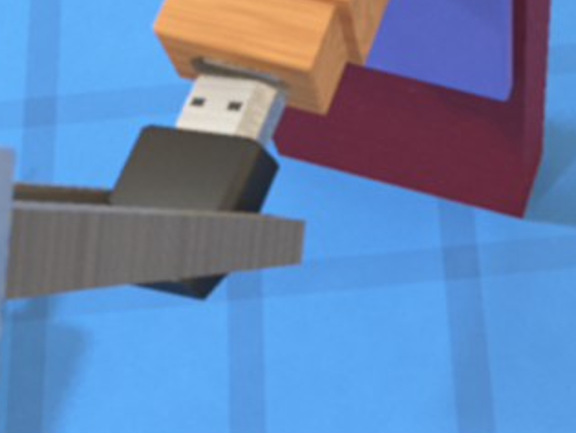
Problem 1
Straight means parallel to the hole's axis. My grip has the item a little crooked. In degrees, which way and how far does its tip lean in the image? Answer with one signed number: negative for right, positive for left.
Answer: -2°
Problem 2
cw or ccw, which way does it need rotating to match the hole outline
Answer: cw
